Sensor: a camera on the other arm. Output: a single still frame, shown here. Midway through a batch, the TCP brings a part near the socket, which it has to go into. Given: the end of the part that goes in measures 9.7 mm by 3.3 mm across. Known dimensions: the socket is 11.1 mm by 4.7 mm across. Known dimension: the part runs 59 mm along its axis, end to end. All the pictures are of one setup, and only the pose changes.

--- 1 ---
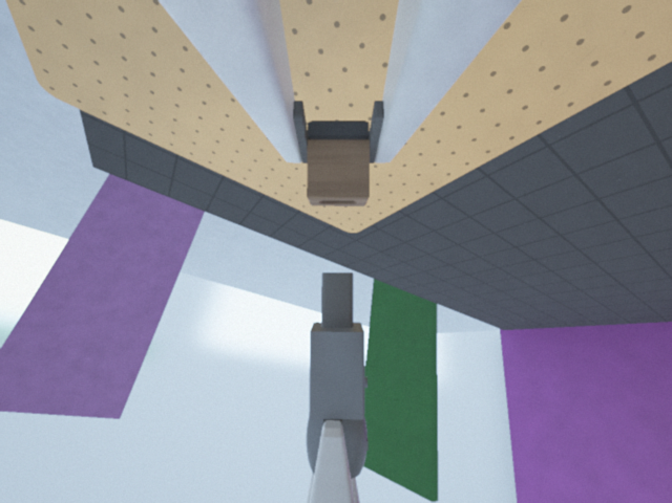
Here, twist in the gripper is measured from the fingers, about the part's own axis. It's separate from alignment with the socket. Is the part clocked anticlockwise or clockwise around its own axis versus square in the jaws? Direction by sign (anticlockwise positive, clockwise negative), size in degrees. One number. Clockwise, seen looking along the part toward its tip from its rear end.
0
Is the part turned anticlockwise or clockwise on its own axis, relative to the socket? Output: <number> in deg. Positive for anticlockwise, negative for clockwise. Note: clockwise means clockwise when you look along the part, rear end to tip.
0
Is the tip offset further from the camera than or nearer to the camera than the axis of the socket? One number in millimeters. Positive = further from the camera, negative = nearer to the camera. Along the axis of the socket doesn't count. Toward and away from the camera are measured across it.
0.0
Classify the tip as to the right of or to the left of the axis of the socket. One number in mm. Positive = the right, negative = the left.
0.0
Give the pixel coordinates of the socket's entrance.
[337, 202]
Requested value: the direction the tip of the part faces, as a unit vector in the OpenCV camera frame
[0.01, -1.00, 0.06]

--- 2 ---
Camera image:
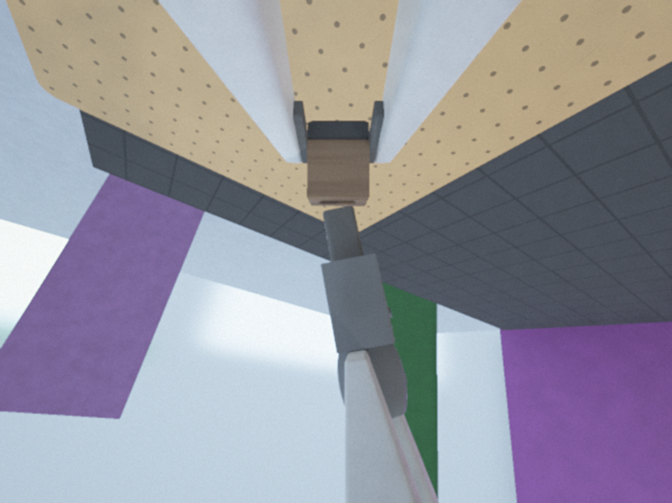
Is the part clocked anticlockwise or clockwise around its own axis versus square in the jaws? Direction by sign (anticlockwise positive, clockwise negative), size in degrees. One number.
-10
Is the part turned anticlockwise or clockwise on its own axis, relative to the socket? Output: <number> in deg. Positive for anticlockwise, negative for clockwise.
2
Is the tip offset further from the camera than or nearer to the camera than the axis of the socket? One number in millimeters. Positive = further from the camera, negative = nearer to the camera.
-1.5
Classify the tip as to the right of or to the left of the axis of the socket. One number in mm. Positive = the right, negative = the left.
0.0
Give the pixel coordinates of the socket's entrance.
[337, 202]
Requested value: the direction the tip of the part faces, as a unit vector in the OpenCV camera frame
[-0.18, -0.96, 0.19]

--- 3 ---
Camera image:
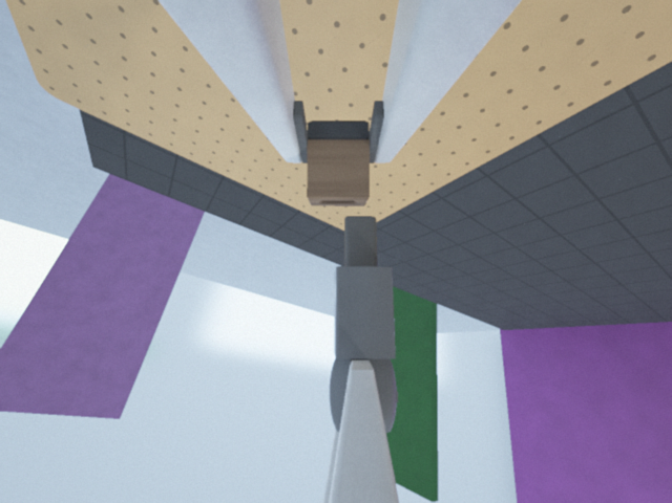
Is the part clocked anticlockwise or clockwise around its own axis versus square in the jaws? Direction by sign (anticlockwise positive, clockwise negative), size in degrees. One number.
-3
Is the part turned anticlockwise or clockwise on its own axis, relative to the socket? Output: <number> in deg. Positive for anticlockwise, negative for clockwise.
-3
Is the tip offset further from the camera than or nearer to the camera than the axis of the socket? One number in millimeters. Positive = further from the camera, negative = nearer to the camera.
-0.3
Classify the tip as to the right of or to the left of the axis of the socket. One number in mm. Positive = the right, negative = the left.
6.9
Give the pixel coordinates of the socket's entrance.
[337, 202]
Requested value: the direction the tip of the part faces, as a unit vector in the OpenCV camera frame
[0.01, -0.97, 0.22]

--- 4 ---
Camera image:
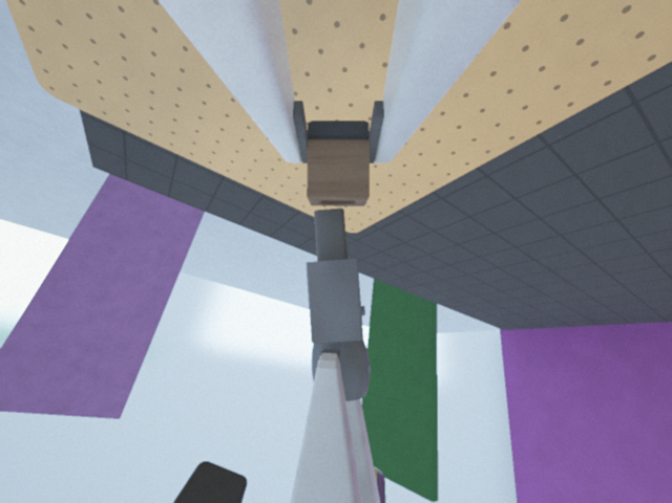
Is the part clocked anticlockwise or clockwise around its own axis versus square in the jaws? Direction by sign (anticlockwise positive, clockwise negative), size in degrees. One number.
-7
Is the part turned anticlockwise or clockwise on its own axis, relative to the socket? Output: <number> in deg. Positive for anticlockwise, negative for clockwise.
2
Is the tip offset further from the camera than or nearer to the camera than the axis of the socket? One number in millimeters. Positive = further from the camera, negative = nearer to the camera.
3.1
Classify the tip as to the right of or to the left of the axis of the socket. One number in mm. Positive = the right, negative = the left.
-2.8
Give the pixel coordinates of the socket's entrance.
[337, 202]
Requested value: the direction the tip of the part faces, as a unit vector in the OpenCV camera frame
[-0.07, -1.00, 0.06]

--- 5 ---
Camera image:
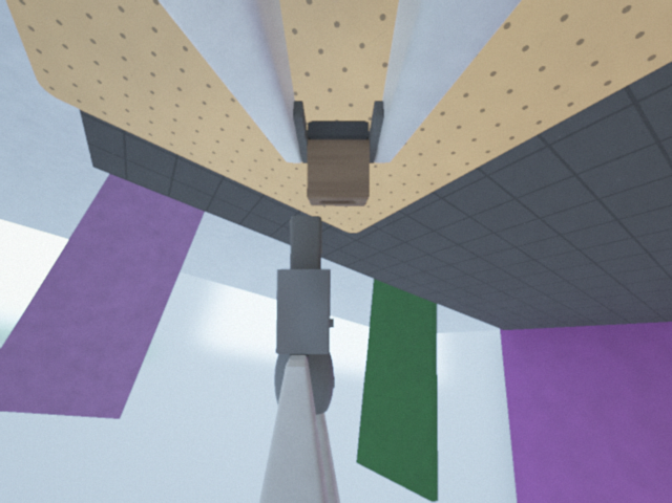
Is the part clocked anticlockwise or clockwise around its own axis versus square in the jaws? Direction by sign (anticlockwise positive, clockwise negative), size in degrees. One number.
0
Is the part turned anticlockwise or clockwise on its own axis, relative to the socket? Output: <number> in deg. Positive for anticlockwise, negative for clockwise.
-1
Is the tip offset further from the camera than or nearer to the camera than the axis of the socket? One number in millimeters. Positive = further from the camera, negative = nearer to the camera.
1.0
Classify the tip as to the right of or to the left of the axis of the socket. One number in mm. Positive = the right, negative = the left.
-9.8
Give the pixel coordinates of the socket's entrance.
[337, 202]
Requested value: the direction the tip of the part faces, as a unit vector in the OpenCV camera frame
[0.01, -1.00, 0.06]

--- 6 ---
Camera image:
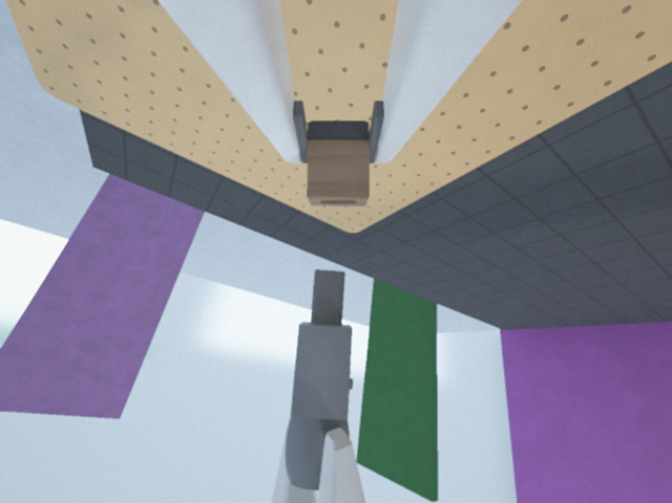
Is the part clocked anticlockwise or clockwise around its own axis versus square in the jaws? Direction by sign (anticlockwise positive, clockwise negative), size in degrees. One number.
30
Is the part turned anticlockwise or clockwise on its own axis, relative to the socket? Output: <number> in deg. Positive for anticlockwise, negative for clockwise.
-1
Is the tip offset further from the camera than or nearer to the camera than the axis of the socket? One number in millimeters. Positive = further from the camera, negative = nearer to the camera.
2.1
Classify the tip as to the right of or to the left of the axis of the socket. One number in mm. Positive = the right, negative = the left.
-2.4
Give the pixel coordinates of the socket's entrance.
[337, 202]
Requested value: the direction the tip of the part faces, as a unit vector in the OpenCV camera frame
[0.07, -0.98, 0.19]

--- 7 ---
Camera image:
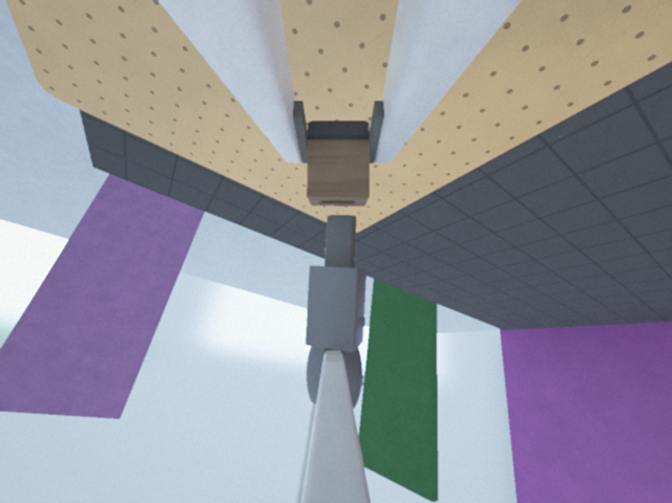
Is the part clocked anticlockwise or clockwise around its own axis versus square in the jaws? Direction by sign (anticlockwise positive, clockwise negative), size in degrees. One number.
21
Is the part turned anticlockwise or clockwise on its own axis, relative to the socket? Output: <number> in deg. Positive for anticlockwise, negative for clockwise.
17
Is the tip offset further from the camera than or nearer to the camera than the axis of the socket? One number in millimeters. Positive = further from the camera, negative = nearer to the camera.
2.7
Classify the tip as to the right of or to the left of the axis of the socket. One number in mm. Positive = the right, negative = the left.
1.2
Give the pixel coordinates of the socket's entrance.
[337, 202]
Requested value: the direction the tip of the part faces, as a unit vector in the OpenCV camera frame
[0.05, -1.00, 0.05]

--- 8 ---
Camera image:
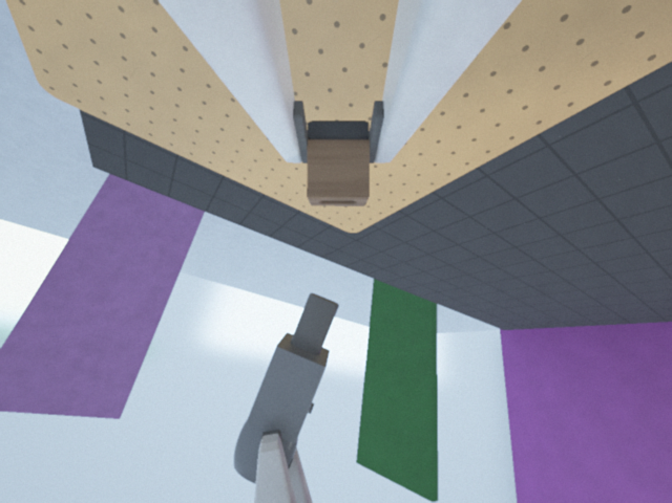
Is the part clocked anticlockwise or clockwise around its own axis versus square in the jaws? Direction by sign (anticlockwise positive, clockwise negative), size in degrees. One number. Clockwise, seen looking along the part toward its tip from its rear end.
9
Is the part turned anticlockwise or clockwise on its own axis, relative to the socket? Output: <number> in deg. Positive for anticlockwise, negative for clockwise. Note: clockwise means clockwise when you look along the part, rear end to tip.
2
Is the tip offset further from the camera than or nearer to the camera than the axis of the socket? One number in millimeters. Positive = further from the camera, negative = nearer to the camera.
-0.4
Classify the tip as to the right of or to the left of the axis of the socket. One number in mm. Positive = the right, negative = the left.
-3.9
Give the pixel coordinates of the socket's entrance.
[337, 202]
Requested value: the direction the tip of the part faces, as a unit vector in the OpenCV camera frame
[0.37, -0.93, -0.03]
